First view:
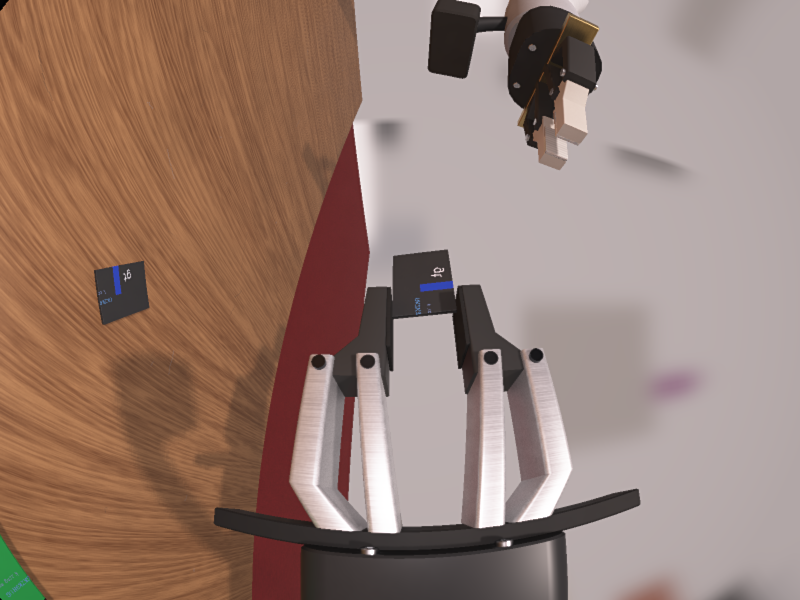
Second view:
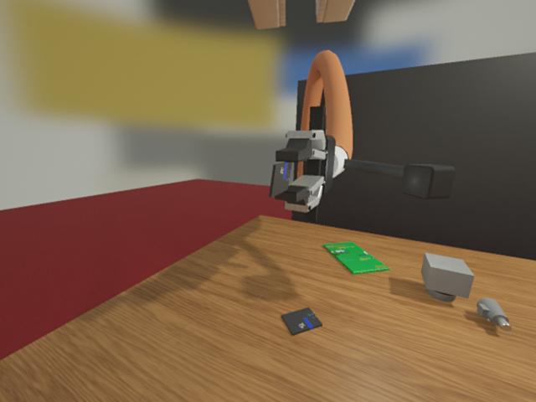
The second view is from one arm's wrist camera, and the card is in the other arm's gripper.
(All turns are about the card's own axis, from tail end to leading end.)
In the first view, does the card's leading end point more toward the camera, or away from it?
Away
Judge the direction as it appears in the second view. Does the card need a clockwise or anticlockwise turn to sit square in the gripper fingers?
Anticlockwise
